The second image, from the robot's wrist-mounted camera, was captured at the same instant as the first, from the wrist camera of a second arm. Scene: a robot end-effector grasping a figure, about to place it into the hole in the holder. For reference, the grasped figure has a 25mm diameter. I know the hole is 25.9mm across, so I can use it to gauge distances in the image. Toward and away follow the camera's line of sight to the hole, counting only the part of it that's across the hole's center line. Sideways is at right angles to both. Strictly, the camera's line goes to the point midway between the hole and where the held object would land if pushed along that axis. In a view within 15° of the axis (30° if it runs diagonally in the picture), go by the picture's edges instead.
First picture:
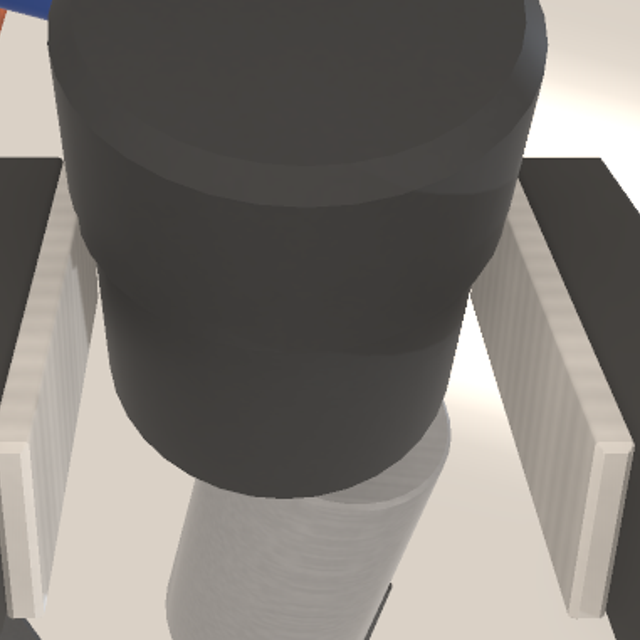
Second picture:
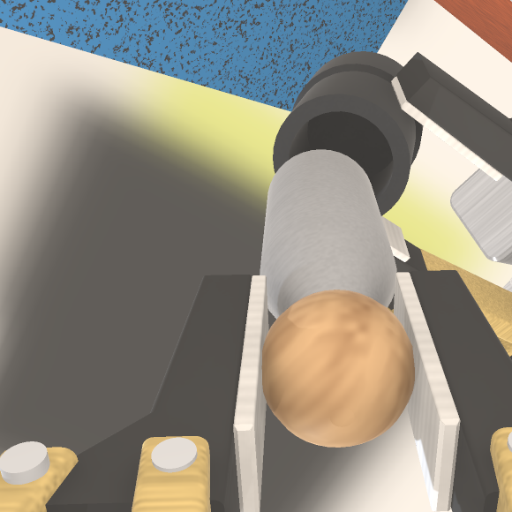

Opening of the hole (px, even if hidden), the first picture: (279, 340)
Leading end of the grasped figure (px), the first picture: (336, 405)
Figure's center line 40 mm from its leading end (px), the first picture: (265, 606)
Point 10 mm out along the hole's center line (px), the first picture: (276, 393)
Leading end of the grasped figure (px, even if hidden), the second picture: (320, 200)
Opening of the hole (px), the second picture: (340, 163)
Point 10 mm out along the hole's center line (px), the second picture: (333, 178)
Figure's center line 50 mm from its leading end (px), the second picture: (331, 305)
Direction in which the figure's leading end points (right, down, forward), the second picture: [-0.03, -0.44, 0.90]
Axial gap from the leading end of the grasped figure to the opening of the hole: 10.3 mm
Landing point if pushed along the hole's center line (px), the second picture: (327, 184)
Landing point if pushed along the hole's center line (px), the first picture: (343, 351)
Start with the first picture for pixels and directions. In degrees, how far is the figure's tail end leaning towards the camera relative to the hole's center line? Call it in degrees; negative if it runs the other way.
9
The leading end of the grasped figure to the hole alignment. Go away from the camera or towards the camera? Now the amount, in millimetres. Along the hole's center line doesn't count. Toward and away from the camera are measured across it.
Away, 0.6 mm
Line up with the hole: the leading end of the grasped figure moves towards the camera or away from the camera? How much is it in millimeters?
Away, 0.6 mm
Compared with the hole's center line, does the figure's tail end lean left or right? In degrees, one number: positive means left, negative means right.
9
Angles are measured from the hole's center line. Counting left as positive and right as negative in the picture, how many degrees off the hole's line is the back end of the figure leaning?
9°
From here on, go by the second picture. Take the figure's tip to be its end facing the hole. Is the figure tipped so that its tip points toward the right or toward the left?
Its tip points toward the left.
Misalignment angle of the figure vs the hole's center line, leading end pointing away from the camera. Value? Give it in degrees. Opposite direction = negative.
7
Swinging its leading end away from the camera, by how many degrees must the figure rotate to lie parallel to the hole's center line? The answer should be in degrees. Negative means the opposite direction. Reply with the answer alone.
-7
